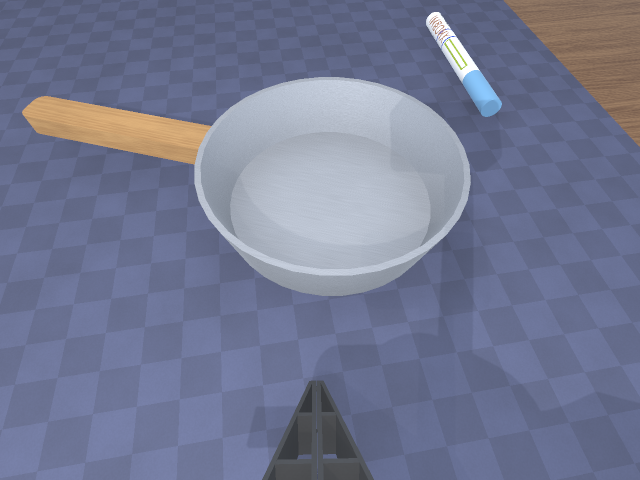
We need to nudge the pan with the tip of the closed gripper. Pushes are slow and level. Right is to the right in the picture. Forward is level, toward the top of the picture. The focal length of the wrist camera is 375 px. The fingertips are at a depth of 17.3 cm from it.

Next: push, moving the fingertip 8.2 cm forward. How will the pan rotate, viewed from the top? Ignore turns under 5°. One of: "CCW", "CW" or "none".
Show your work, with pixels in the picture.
The push goes from [316, 394] to [318, 245].
In the picture, it goes mostly up.
The center of mass is at [316, 185].
The push's line passes through the center of mass.
Pushing up, through the center of mass, slides it with almost no turn.
Answer: none
